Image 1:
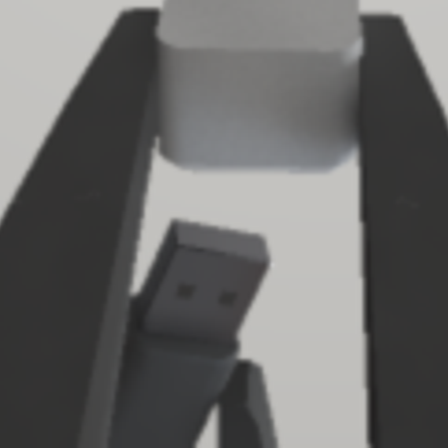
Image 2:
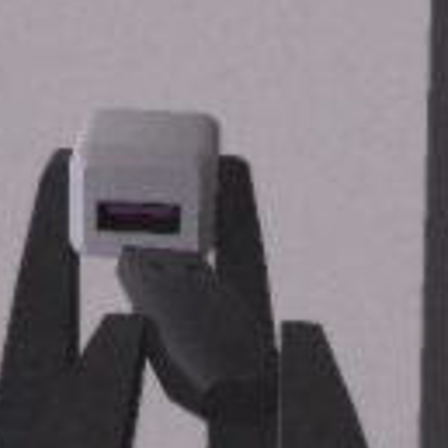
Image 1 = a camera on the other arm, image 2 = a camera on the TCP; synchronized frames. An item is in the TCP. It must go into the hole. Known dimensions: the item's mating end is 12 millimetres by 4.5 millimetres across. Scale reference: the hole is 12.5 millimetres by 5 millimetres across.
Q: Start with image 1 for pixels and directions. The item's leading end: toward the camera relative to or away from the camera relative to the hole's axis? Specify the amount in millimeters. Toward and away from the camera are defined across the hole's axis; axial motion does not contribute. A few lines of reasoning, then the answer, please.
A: Image 1: tip at [222, 239], hole at [261, 139]
Image 2: tip at [159, 261], hole at [138, 217]
Let g be the gap along the axis, d the offset away from image 1's camera, and s the offset to the right in image 1
s ≈ -4.3 mm
In image 1 it looks 10.6 mm out along the axis: 0.83 g - 0.56 d - 0.01 s = 10.6
In image 2 it looks 5.2 mm out along the axis: 0.47 g - 0.87 d + 0.13 s = 5.2
Solving: g = 13.0 mm, d = 0.4 mm
Answer: Away, 0.4 mm
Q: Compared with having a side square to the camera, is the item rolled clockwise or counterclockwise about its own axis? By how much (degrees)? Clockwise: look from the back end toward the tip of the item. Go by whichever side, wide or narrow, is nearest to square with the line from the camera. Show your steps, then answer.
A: Across its tip, its midline runs from [174, 230] to [269, 248]
Square to the camera, that would run from [176, 214] to [268, 264]
So it's rolled about 27° clockwise
Answer: Clockwise, 27 deg
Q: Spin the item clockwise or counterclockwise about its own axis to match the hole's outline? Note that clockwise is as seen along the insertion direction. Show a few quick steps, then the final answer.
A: Across its tip, its midline runs from [174, 230] to [269, 248]
Matched to the hole, that would run from [173, 221] to [270, 257]
So it's rolled about 14° clockwise
Answer: Counterclockwise
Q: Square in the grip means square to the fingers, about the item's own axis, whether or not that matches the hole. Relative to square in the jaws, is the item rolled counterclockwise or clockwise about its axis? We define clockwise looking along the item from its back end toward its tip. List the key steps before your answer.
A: Across its tip, its midline runs from [174, 230] to [269, 248]
Square in the fingers, that would run from [174, 221] to [270, 257]
So it's rolled about 14° clockwise
Answer: Clockwise
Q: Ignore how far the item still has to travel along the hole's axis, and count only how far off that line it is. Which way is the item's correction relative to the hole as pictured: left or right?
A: Right
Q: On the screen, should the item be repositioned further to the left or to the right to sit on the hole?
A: It should be repositioned further to the right.
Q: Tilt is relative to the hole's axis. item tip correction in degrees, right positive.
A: -22
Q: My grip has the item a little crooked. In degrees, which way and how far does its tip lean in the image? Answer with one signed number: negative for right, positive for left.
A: -22°
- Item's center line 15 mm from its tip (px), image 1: [173, 345]
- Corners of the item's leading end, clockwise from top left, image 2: [122, 243], [202, 250], [194, 279], [114, 272]
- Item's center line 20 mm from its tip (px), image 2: [204, 341]
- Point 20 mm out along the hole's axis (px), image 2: [122, 288]
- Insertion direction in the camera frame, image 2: [0.02, -0.26, 0.97]
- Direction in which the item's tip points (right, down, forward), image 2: [-0.35, -0.26, 0.90]
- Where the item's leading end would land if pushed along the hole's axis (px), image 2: [167, 217]
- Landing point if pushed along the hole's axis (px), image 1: [223, 137]
